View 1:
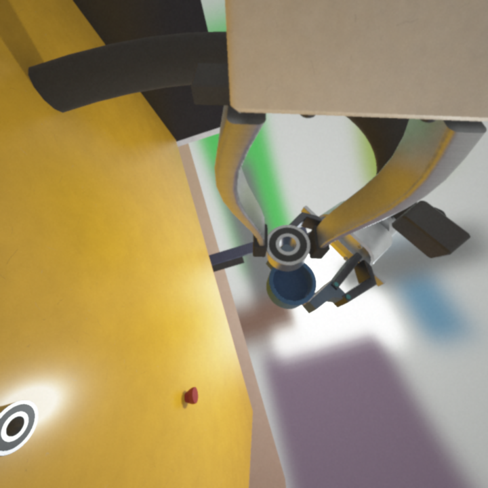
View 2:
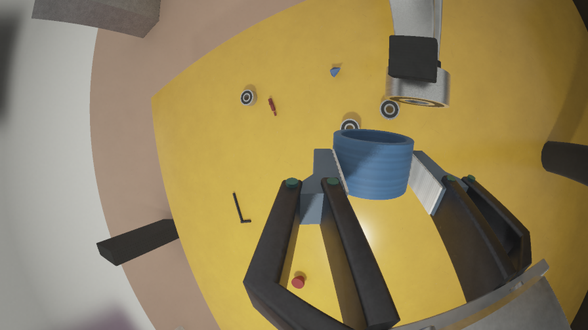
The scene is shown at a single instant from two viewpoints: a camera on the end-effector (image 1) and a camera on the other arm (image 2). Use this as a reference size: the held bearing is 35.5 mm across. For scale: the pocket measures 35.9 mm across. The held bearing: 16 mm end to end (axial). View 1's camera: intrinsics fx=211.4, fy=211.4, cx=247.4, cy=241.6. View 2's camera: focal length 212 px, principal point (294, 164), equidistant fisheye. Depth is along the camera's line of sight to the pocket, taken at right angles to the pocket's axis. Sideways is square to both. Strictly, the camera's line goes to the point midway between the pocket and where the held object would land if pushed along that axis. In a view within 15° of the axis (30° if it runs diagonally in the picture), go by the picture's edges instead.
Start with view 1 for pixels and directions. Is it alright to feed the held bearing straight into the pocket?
Not yet. Tilt the held bearing's back end 6° to the right, pivoting on its leading end. Shift the held bearing 0.0079 m to the right and 0.0206 m toward the bottom of the picture. Then guide it straight in.
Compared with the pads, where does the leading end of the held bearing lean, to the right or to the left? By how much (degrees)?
right, 6°
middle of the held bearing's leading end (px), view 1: (286, 251)
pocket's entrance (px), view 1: (292, 280)
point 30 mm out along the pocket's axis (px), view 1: (300, 271)
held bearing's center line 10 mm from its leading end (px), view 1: (287, 247)
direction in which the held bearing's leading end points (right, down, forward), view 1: [0.09, 0.41, 0.91]
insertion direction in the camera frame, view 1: [-0.01, 0.41, 0.91]
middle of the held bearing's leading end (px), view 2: (416, 102)
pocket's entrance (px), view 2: (374, 135)
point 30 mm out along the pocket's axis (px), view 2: (376, 78)
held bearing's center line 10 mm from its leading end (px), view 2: (418, 83)
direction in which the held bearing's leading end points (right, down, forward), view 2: [-0.07, 0.97, 0.24]
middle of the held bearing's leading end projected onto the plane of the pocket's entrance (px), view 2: (413, 139)
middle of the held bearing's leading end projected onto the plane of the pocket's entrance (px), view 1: (282, 259)
